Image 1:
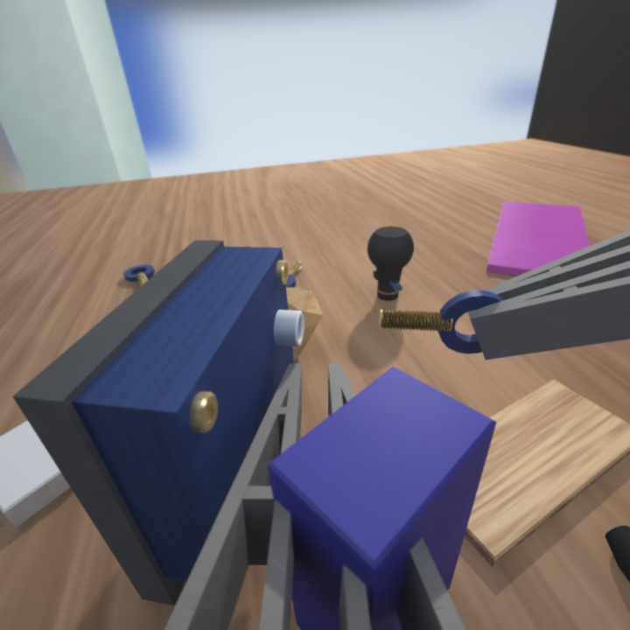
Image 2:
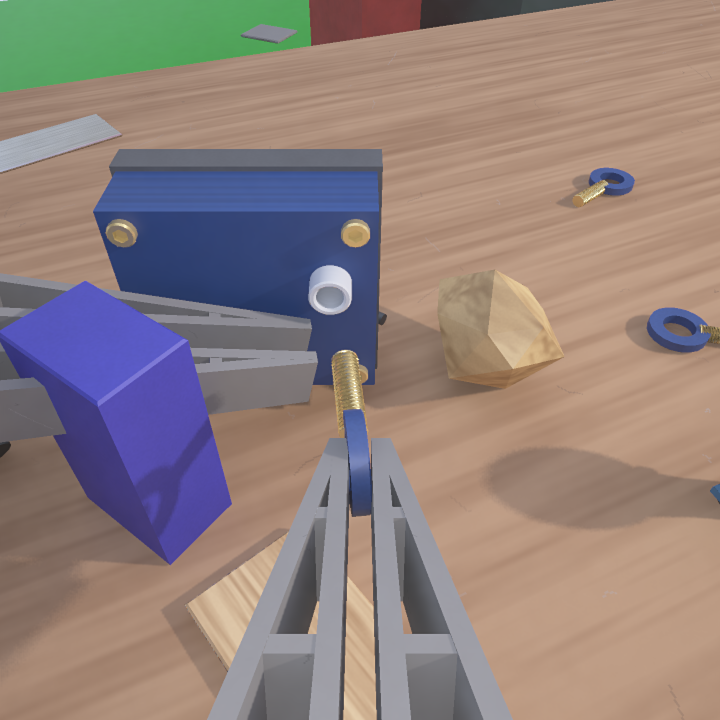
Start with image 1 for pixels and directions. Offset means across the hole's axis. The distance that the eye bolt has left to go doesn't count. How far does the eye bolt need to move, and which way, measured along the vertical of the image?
4.2 mm toward the bottom
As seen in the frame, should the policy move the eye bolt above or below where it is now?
Below
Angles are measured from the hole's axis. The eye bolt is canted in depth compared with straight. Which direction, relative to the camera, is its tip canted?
Toward the camera
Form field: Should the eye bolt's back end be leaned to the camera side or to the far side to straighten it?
The back end should be leaned 6.7° to the camera side.
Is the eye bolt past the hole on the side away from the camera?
Yes
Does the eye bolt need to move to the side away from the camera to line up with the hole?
No
